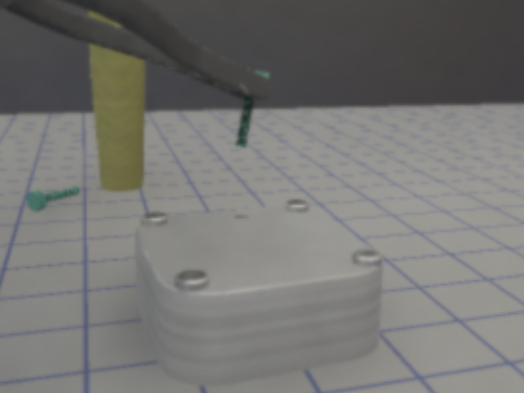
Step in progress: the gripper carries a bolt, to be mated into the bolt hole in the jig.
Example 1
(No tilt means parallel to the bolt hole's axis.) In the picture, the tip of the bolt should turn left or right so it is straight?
right
